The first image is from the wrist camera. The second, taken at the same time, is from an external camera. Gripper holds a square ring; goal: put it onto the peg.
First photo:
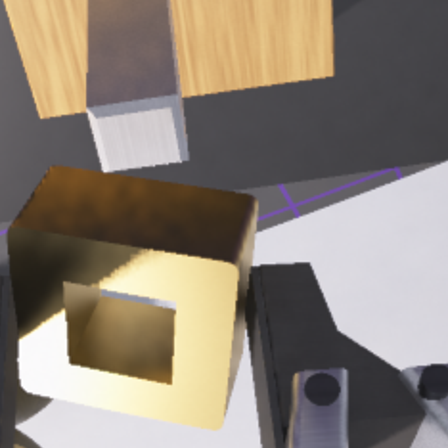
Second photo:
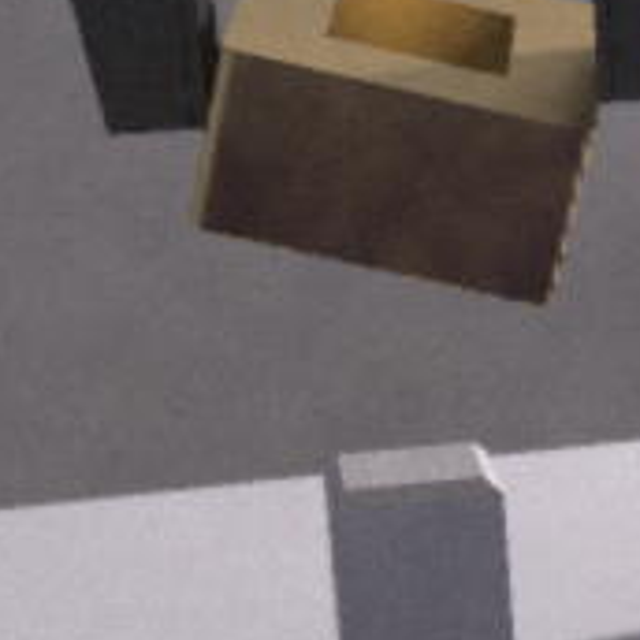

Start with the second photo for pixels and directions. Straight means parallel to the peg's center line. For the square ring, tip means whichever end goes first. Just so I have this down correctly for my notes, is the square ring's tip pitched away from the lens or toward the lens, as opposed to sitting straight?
Away
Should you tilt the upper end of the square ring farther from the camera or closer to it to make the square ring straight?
farther
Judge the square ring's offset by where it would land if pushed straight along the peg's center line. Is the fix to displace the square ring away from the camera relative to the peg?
No
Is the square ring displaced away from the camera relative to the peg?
Yes
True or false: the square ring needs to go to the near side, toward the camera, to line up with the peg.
True
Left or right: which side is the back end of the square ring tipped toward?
Right
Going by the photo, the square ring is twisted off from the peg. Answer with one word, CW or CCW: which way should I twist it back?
CCW
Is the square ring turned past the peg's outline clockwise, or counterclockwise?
clockwise
